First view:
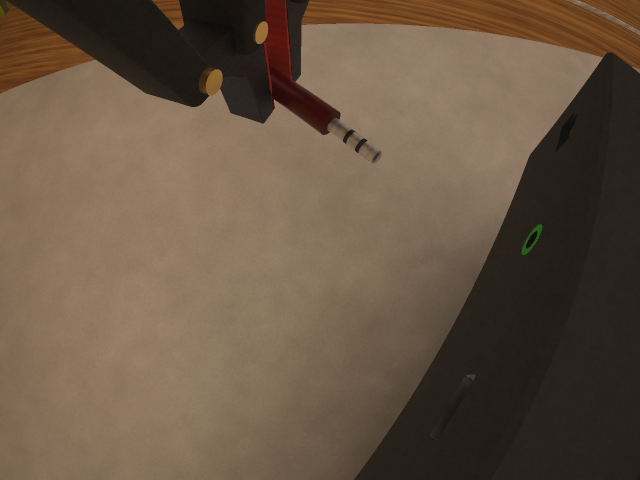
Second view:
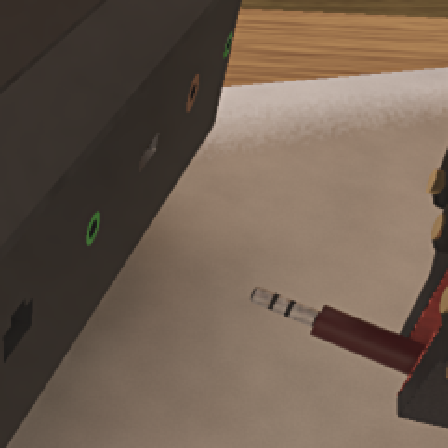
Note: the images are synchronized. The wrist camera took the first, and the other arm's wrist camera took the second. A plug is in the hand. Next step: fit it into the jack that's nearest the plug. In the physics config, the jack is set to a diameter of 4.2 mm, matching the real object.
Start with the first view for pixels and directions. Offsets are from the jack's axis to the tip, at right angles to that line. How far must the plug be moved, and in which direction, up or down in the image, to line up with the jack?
2.7 mm up
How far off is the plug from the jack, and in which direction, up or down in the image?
2.7 mm down
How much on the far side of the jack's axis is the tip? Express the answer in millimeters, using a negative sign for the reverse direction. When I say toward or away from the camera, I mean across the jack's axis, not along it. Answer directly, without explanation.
+3.5
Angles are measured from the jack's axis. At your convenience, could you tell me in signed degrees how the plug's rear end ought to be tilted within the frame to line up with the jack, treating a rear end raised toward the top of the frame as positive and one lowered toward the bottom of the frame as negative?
-8°
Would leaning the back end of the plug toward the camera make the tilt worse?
No
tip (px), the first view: [378, 158]
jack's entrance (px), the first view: [531, 239]
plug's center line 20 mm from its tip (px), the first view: [311, 109]
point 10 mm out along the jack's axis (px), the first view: [492, 213]
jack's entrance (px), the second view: [92, 228]
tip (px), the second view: [252, 293]
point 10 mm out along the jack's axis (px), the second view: [136, 241]
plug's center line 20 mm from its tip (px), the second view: [347, 331]
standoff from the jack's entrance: 36.3 mm
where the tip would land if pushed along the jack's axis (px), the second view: [91, 245]
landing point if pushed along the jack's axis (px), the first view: [521, 248]
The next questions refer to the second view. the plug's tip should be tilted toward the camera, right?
yes
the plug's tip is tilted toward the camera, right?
no
